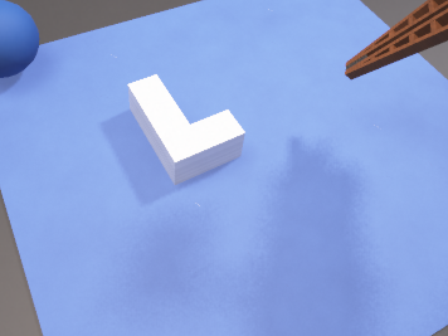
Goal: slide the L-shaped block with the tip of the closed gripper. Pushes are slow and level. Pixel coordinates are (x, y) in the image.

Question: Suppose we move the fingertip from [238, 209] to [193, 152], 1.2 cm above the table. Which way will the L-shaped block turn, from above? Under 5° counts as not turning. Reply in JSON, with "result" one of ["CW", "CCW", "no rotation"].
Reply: {"result": "no rotation"}
